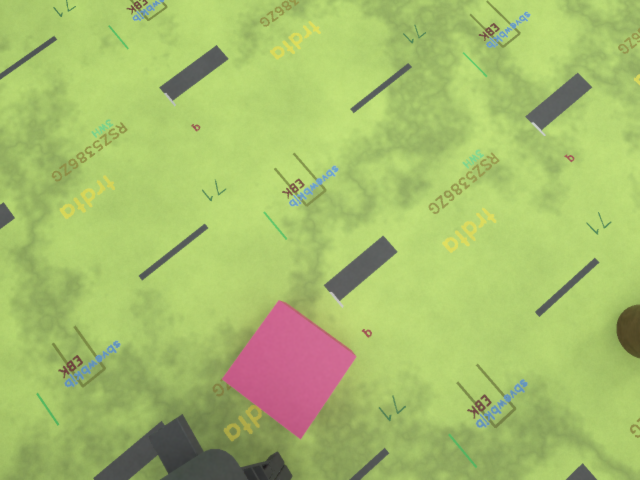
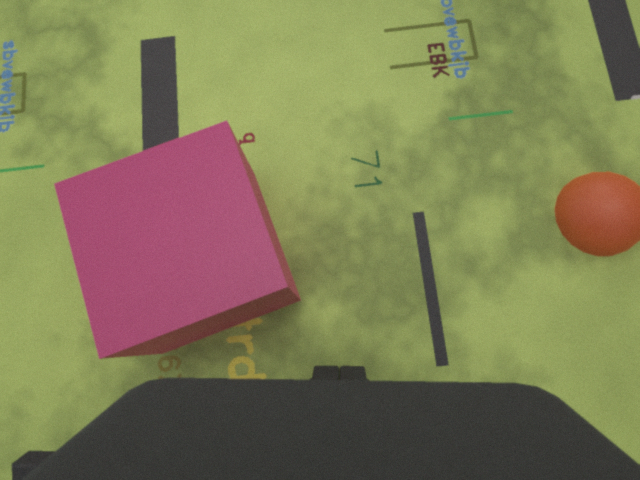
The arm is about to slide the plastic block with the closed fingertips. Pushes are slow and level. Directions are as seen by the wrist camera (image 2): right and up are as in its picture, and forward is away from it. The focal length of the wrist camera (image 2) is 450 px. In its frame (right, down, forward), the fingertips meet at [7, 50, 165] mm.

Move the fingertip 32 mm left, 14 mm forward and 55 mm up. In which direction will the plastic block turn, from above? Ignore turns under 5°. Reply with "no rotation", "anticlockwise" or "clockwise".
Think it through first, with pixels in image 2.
The push goes from [339, 376] to [256, 225].
In image 2, it goes mostly up.
The center of mass is at [191, 248]. Projected to the push's height, it's at [206, 257].
The push's line passes right of the center of mass.
Pushing up, right of the center of mass, turns it counterclockwise.
Answer: anticlockwise

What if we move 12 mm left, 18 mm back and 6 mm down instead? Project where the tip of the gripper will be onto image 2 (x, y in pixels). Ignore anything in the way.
[305, 412]

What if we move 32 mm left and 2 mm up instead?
[252, 371]
